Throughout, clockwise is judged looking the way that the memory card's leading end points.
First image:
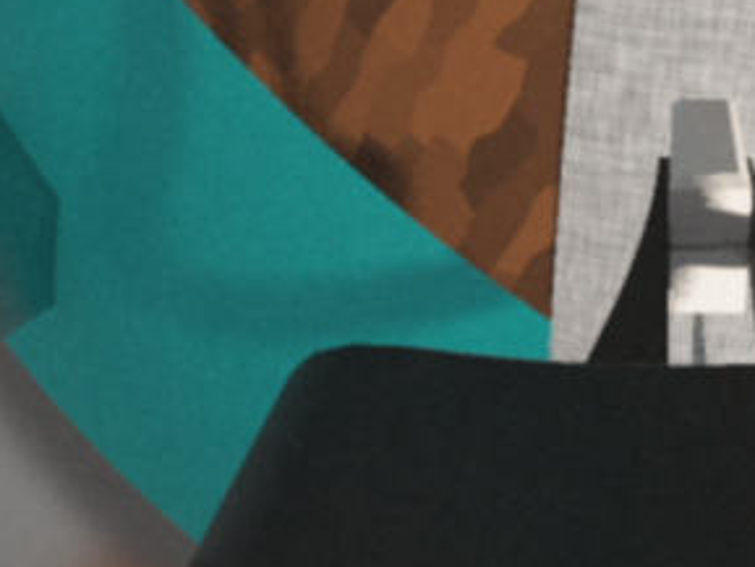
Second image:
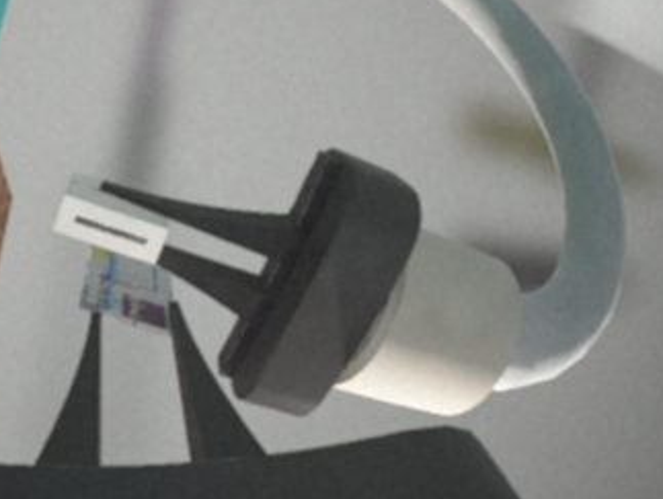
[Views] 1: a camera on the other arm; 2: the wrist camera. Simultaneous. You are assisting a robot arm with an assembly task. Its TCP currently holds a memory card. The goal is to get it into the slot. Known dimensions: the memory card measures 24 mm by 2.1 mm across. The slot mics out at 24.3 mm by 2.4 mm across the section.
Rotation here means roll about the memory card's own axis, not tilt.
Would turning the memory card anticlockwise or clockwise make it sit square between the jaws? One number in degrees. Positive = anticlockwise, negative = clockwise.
+21.5

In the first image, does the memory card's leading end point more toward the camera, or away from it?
Toward
